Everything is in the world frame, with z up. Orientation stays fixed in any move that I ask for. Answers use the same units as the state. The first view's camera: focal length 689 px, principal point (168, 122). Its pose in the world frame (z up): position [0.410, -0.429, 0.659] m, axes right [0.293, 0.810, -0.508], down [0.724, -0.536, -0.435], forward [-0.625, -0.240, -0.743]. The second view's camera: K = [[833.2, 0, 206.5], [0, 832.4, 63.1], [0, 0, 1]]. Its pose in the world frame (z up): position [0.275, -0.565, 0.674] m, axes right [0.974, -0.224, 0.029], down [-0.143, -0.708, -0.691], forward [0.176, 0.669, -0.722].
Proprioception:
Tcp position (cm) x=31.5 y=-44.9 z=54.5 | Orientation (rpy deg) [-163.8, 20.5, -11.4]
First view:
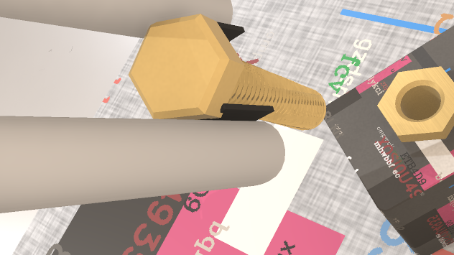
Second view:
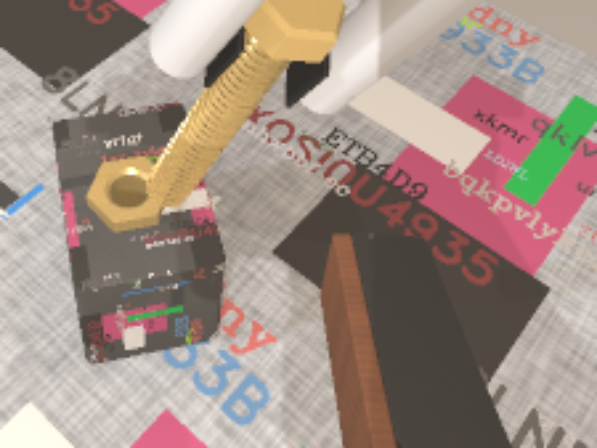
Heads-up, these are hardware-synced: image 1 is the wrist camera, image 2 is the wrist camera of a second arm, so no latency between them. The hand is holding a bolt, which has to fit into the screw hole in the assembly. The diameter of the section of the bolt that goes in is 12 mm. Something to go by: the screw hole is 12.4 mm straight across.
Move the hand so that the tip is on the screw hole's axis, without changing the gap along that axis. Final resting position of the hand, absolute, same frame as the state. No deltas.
x=30.9 y=-42.0 z=54.5
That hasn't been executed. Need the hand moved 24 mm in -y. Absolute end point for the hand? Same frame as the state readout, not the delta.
x=31.5 y=-47.3 z=54.5
